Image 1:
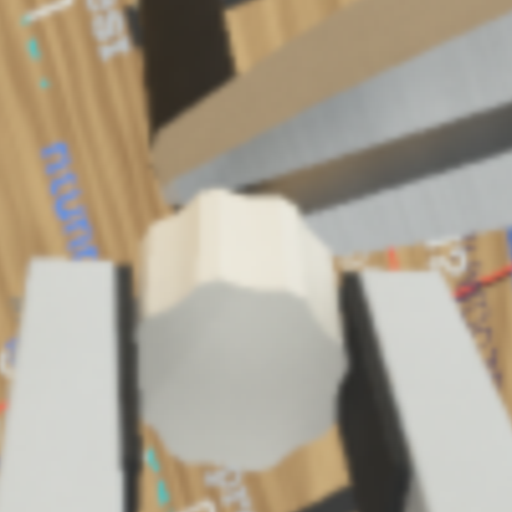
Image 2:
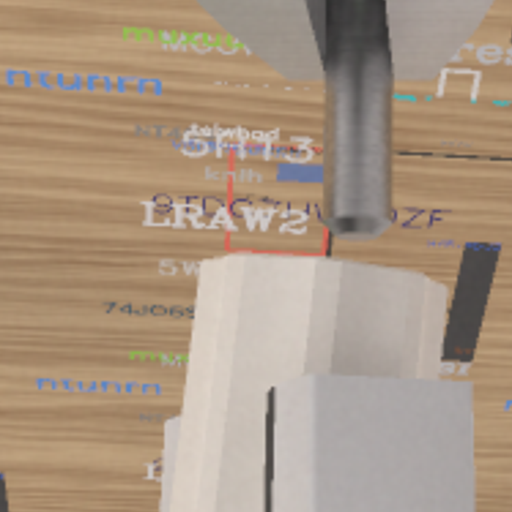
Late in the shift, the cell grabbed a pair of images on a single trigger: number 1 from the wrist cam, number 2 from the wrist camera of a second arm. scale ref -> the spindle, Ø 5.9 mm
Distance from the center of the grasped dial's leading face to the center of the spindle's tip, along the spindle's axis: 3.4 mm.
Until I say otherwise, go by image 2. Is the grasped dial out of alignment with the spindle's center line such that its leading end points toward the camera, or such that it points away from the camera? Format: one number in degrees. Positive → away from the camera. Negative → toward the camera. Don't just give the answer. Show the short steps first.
If it were straight, the grasped dial would be seen about 80° from end-on
It's seen about 83° from end-on
Its tail end leans 83 - 80 = 3° away from the camera, so its leading end points toward the camera
Final answer: -3
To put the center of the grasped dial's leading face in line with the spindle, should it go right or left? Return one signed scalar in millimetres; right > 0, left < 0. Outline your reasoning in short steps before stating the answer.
Leading end at (325, 272), spindle at (357, 236)
Gap along the axis ≈ 3.4 mm
Pushed straight on, it lands at (325, 232)
Its miss has a component of 31.4 px left
Scale that way ≈ 12.1 px/mm
Offset = 31.4 / 12.1 = 2.6 mm
Final answer: 2.6
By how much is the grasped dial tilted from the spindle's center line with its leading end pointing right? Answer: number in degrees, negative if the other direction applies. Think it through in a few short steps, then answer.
Leading end at (325, 272)
10 mm back along its center line: (311, 395)
If it were straight, that would be at (322, 395)
The difference has a component of 11.4 px left
At about 12.47 px/mm, that's 11.4 / 12.47 = 0.9 mm
Its tail end leans asin(0.9 / 10) = 5° that way, so its leading end points right
Final answer: 5
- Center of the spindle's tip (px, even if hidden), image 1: (219, 286)
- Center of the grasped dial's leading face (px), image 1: (232, 278)
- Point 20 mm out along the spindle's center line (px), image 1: (235, 396)
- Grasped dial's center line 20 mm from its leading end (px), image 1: (235, 375)
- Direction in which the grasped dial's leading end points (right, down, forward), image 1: [0.08, -0.40, 0.91]
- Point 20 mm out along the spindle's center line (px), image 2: (353, 480)
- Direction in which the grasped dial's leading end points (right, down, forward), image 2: [0.09, -0.97, 0.23]
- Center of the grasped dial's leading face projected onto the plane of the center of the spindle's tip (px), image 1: (230, 261)
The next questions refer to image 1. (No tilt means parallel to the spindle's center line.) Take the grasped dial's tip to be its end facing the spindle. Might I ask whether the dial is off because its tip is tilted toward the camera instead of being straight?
No
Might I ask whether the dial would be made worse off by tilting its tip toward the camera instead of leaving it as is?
No
